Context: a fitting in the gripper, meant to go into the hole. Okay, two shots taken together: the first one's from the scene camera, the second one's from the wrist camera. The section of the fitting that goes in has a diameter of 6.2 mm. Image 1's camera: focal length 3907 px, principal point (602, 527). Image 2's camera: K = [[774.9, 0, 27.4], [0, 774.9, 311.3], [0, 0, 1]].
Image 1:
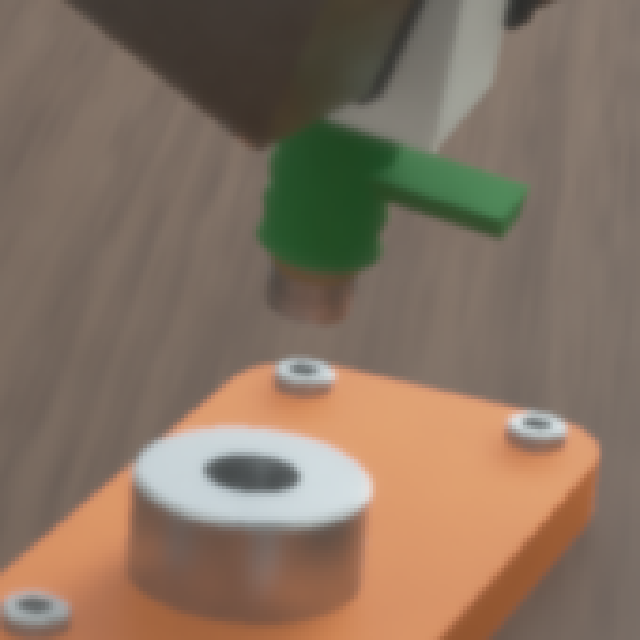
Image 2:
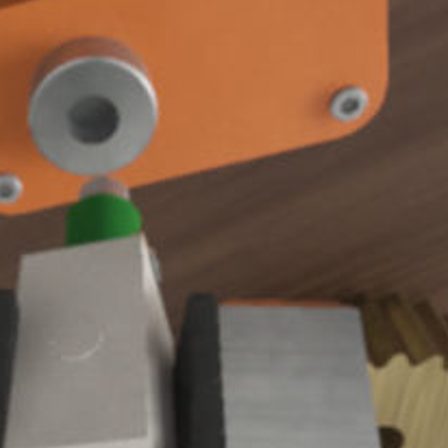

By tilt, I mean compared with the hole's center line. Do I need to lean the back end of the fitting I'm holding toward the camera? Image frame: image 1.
No.

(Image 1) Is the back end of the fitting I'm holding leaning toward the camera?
Yes.

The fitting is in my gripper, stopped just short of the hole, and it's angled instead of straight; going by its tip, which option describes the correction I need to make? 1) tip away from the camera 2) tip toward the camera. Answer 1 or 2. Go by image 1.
2

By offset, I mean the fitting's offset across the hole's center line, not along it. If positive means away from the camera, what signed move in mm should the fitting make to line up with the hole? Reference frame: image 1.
+1.3 mm

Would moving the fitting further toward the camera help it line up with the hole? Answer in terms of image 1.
No

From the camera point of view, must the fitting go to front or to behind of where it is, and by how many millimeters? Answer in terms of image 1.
To behind, 1.3 mm

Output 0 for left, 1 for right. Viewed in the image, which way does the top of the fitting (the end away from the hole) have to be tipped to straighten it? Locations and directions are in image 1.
0

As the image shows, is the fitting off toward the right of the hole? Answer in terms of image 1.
Yes
